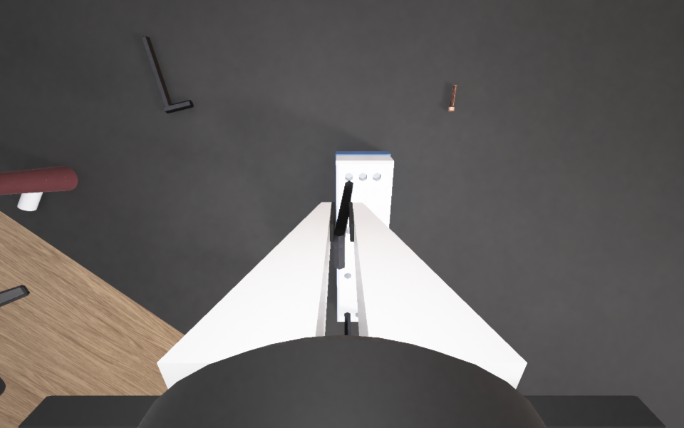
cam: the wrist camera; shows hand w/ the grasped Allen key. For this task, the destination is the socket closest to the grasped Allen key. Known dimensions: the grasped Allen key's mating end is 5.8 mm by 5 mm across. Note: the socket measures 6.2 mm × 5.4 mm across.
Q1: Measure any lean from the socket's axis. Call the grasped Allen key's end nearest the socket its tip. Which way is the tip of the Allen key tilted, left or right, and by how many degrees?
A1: Right, 7 degrees
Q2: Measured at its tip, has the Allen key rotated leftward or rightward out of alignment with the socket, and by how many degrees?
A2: Rightward, 7°
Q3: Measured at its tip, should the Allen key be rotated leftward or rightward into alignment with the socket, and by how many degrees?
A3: Leftward, 7°
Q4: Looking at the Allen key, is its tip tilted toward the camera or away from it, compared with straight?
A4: toward
